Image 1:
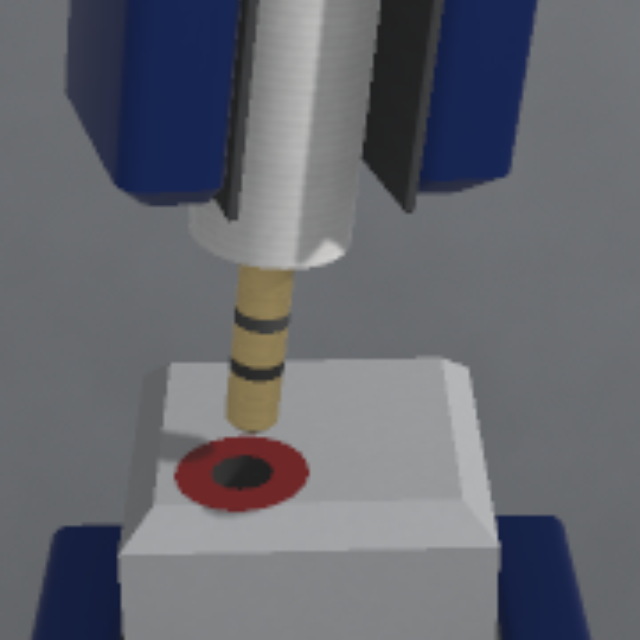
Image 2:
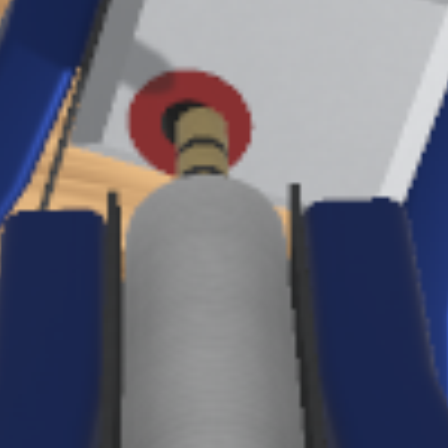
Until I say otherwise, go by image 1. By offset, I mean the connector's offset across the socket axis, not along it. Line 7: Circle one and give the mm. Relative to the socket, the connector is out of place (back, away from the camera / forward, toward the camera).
Back, away from the camera, 2 mm
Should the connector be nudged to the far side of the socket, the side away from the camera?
No
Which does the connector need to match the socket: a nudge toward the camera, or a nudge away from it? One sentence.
It needs a nudge toward the camera.
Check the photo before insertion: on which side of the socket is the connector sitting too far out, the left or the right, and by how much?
The right, 1 mm
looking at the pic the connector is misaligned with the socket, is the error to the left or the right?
to the right
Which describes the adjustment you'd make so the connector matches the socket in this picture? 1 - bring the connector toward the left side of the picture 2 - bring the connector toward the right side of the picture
1
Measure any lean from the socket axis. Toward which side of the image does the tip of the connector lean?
Left
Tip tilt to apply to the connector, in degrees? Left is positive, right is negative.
-7°
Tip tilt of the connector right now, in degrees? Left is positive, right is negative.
+7°
